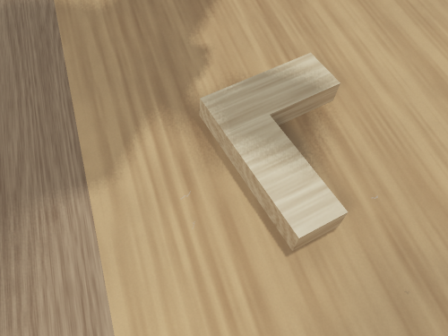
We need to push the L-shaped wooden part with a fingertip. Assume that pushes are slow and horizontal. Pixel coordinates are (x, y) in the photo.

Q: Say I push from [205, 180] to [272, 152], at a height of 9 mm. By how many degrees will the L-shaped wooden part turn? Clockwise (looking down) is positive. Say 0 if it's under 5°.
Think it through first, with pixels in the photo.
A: In the photo, it goes mostly right.
The center of mass is at [273, 133].
The push's line passes below the center of mass.
Pushing right, below the center of mass, turns it counterclockwise.
Answer: -20
